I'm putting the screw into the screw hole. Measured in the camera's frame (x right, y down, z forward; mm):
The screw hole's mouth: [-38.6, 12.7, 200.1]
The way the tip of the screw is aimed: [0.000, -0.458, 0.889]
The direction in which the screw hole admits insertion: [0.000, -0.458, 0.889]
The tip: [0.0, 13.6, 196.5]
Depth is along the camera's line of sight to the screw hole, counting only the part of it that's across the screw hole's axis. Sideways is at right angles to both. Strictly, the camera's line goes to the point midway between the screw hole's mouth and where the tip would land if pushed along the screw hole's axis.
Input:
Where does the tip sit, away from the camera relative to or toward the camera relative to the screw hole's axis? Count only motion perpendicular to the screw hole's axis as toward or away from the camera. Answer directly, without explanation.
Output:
Toward

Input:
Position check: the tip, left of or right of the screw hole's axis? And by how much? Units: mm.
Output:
Right, 37.7 mm

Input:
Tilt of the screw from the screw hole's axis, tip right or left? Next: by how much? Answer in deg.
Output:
0.0 degrees
